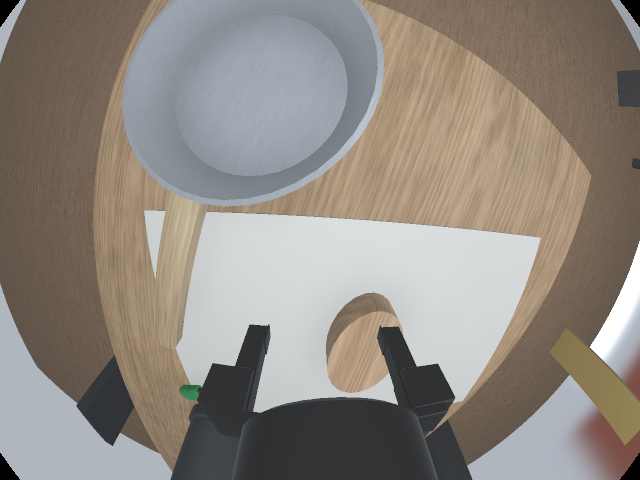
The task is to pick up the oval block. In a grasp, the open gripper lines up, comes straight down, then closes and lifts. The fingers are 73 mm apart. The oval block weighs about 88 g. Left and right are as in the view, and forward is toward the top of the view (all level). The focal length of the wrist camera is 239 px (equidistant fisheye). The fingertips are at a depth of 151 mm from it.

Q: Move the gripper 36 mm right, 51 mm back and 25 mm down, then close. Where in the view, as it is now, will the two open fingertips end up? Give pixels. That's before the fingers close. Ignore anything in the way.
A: (322, 356) and (402, 353)

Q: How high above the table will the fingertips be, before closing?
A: 24 mm

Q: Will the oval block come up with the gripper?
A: Yes

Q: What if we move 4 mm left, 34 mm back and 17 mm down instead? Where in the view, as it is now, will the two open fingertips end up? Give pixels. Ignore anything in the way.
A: (273, 348) and (363, 350)
